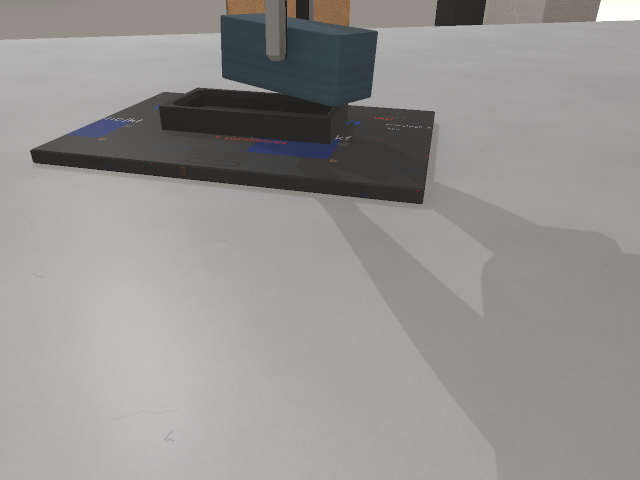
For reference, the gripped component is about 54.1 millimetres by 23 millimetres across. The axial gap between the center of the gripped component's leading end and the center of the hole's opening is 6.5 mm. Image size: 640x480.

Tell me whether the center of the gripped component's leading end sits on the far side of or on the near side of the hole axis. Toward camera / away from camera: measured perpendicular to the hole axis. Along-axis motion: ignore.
near side

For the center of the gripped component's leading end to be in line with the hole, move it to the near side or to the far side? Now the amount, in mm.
far side, 5.0 mm

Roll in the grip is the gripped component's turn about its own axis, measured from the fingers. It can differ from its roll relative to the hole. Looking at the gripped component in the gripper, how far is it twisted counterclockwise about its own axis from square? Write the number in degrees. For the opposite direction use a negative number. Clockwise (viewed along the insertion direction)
-26

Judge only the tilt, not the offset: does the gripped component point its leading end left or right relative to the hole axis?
left

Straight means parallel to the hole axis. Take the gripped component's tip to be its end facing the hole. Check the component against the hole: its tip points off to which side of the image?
Left

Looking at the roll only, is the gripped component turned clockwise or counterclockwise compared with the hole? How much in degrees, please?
clockwise, 26 degrees

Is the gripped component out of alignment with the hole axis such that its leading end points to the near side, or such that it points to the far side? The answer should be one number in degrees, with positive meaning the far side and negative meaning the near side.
1

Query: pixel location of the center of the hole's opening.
x=257, y=101

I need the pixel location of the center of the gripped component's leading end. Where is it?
x=293, y=86

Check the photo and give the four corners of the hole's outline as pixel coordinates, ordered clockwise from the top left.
x=174, y=104, x=202, y=90, x=336, y=99, x=322, y=115

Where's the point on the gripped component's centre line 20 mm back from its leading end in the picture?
x=296, y=27

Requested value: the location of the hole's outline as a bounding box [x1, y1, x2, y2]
[174, 90, 336, 115]

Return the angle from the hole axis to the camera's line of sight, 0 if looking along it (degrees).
77 degrees

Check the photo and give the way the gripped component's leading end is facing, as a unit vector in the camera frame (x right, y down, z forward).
[-0.06, 0.87, 0.48]

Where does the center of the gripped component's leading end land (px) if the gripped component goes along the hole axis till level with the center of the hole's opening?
x=294, y=104

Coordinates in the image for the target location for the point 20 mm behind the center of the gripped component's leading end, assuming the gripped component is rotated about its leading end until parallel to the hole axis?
x=293, y=27
